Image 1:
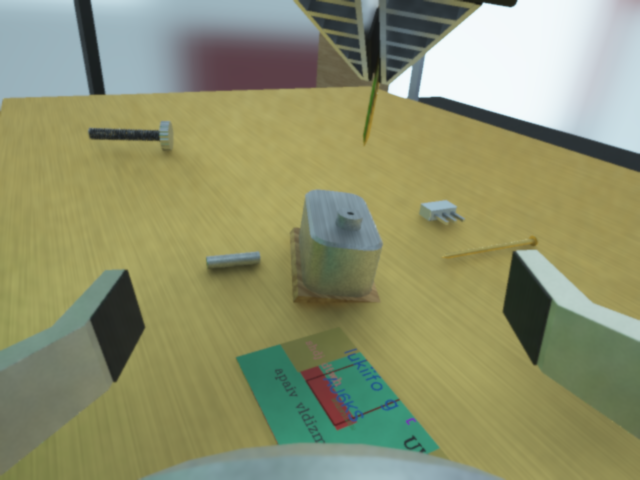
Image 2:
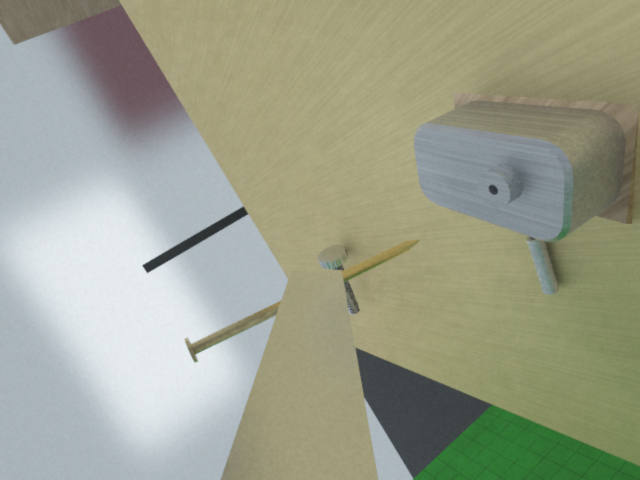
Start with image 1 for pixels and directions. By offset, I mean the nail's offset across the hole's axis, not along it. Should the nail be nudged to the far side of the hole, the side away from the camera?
Yes
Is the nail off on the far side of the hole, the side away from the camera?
No
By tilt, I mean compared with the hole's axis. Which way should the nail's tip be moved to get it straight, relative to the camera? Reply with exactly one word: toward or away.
away
